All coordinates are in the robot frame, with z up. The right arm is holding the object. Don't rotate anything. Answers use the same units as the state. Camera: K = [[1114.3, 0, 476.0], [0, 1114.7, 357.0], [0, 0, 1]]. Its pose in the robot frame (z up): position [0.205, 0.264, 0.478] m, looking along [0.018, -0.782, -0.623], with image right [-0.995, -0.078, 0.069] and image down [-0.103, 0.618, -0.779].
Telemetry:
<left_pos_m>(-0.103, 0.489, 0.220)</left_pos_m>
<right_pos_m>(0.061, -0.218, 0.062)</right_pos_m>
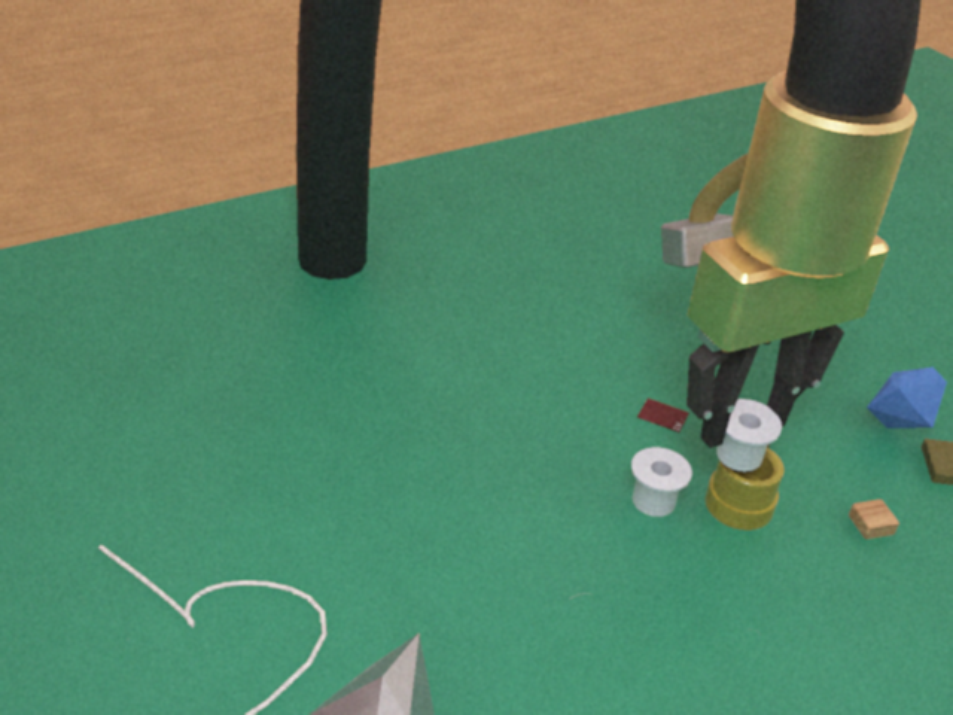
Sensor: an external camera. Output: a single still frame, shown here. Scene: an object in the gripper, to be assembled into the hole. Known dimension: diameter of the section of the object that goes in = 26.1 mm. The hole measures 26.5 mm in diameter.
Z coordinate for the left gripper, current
0.220
